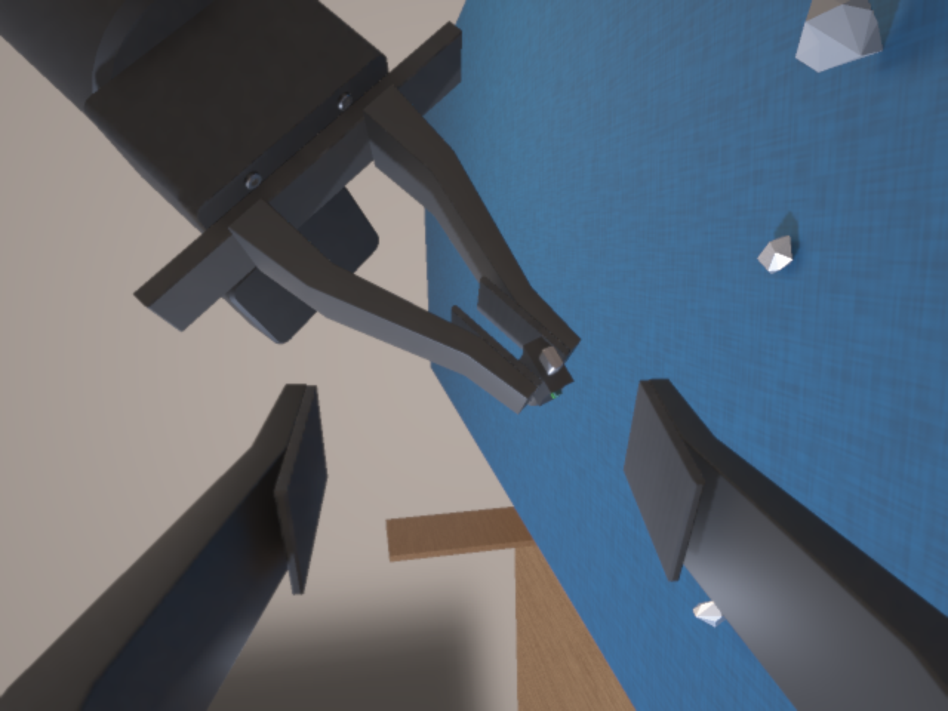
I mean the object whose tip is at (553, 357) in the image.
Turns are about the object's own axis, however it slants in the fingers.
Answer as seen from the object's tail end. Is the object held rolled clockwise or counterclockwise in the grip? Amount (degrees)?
19° counterclockwise
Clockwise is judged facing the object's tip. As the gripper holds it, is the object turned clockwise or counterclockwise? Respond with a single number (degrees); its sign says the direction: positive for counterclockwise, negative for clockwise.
-19
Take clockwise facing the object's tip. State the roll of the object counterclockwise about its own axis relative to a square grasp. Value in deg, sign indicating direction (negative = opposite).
-19
